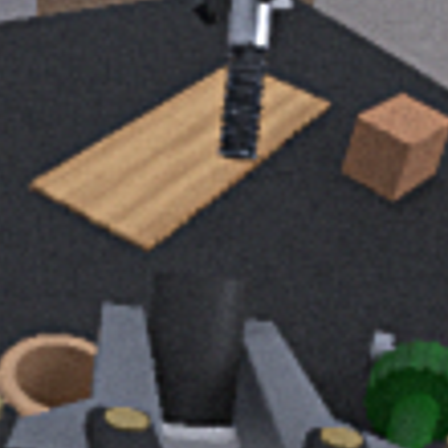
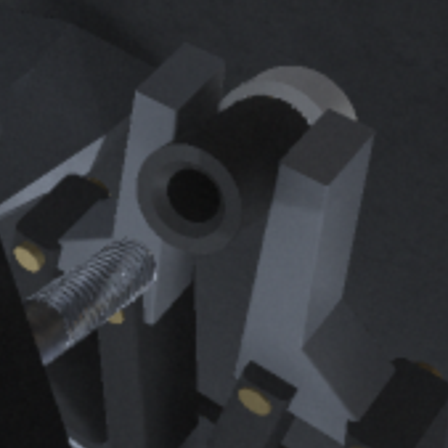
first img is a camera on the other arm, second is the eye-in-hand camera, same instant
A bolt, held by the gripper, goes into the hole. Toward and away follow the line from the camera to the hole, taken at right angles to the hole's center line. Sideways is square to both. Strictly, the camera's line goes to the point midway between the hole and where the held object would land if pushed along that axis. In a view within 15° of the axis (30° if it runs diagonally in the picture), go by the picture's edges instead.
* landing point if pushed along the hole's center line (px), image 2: (213, 206)
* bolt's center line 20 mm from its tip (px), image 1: (250, 18)
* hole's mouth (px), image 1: (202, 277)
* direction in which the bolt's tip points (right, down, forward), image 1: [-0.13, 0.97, -0.18]
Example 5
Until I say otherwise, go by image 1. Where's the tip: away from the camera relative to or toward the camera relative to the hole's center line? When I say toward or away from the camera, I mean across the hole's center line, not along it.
away
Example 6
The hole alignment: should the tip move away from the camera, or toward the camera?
toward
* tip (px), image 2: (132, 263)
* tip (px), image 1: (237, 157)
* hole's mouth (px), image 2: (187, 199)
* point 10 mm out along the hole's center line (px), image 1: (210, 204)
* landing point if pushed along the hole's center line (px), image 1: (223, 279)
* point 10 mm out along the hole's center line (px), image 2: (140, 231)
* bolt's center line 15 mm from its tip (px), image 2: (46, 324)
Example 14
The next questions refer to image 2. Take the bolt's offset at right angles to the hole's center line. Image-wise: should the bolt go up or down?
Up
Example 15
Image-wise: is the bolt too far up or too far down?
Too far down
